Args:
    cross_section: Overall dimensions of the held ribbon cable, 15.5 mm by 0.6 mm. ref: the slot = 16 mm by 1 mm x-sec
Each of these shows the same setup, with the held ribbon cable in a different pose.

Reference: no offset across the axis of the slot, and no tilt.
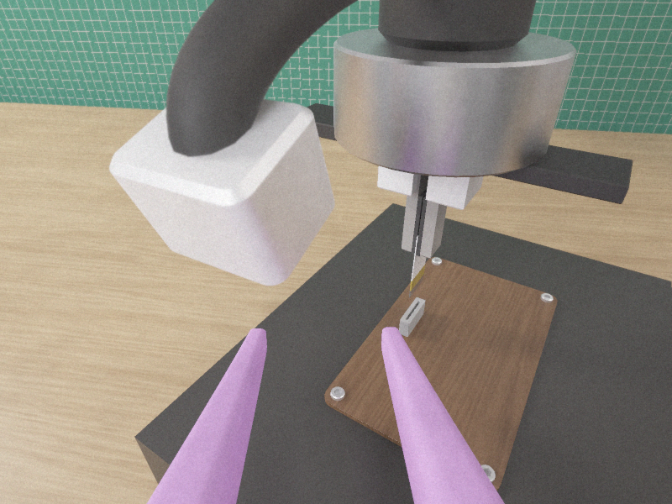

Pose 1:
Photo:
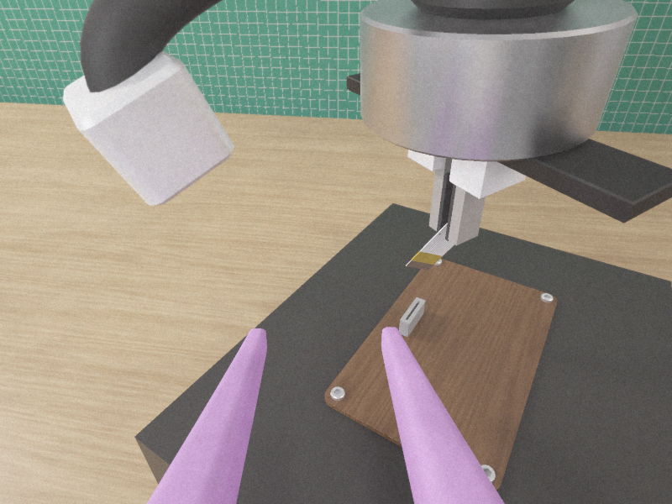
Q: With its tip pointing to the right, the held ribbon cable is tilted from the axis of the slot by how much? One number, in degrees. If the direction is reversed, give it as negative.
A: -32
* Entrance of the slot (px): (413,309)
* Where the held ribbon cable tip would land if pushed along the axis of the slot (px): (411,312)

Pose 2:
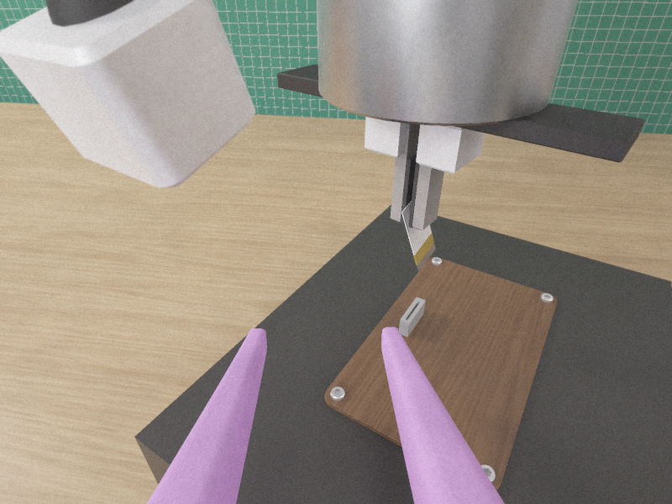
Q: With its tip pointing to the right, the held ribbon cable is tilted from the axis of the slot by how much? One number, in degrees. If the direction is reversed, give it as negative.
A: 16
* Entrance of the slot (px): (413,309)
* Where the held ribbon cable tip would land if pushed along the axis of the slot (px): (419,311)

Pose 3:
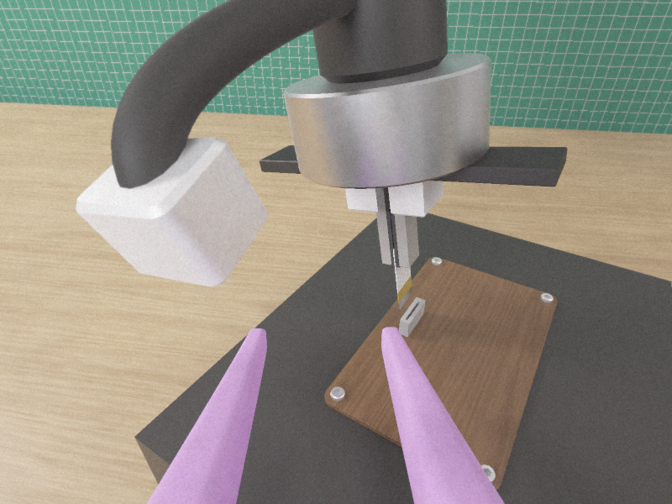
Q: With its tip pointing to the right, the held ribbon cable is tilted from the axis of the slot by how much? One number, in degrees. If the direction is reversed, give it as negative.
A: 10
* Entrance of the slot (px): (413,309)
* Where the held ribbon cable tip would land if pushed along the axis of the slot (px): (405,305)

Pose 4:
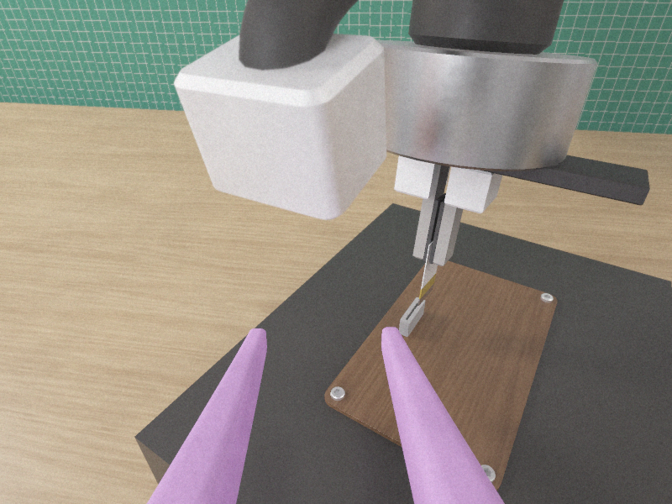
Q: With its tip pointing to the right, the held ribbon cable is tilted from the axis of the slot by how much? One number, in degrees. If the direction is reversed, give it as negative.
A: -1
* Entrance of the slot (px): (413,309)
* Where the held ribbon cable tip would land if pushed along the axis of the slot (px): (422,313)

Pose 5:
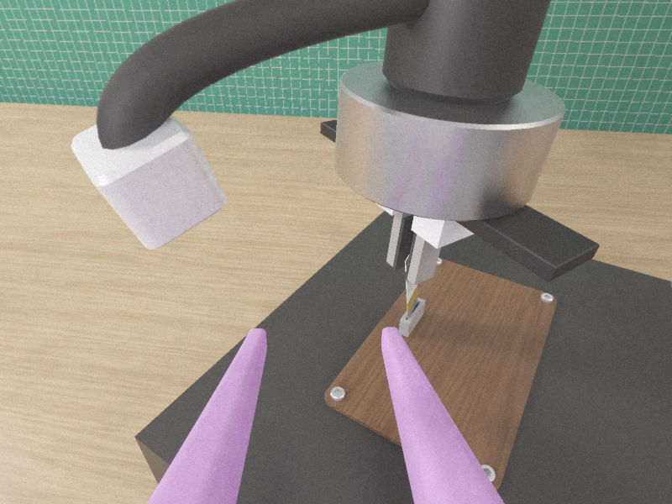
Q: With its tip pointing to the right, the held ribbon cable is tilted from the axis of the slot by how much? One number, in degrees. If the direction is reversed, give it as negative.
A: 8
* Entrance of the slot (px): (413,309)
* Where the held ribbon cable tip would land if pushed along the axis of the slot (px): (412,310)

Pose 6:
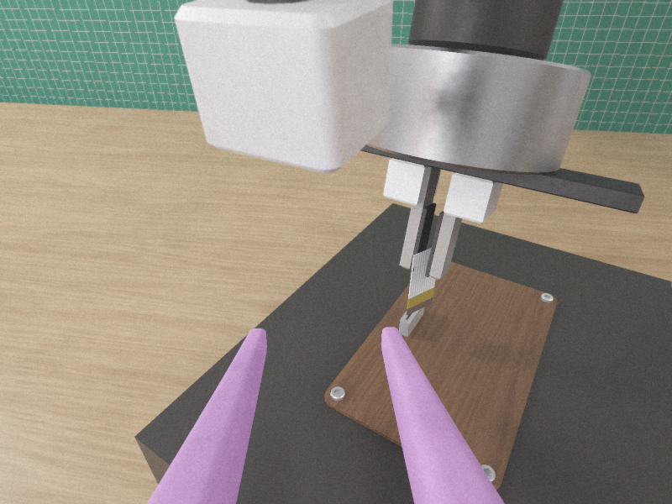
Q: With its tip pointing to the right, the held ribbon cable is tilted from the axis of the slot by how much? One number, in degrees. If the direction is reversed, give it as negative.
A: 0
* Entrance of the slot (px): (413,309)
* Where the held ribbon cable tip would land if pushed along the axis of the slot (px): (417,322)

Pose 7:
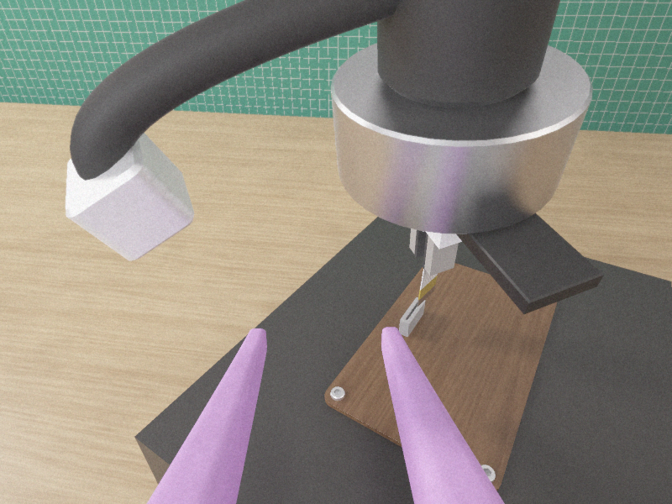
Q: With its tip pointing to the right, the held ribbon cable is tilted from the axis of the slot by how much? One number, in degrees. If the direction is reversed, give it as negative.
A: -1
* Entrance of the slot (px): (413,309)
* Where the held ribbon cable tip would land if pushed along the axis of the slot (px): (423,311)
